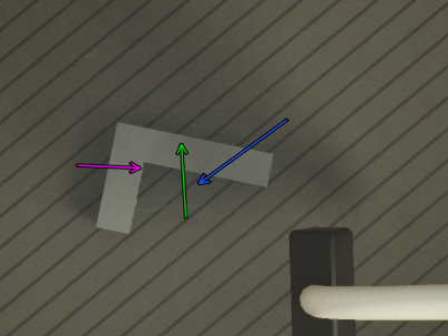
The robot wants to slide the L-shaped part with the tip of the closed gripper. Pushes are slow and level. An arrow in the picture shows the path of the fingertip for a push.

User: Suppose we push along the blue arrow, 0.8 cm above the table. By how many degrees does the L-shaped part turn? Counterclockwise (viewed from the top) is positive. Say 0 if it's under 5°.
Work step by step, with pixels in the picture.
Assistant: The push goes from (286, 119) to (199, 183).
In the picture, it goes mostly left.
The center of mass is at (169, 167).
The push's line passes below the center of mass.
Pushing left, below the center of mass, turns it clockwise.
Answer: -41
